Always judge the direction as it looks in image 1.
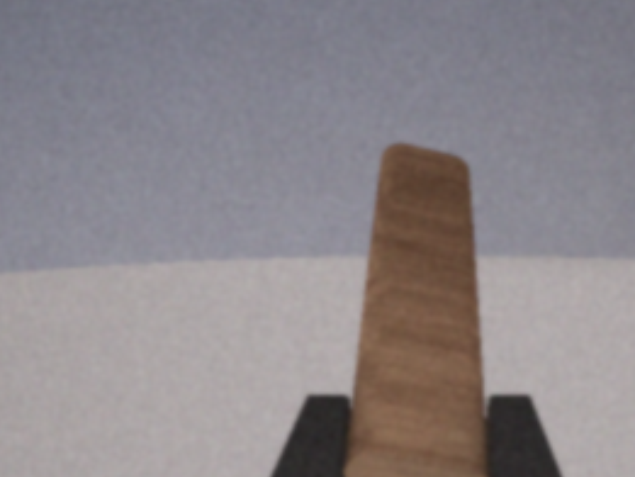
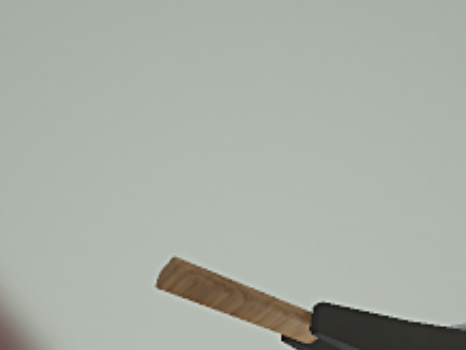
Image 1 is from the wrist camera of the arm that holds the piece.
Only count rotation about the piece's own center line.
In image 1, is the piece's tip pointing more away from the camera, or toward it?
Away
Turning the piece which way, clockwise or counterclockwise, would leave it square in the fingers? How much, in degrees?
16.1° counterclockwise
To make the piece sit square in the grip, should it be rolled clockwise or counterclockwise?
Counterclockwise
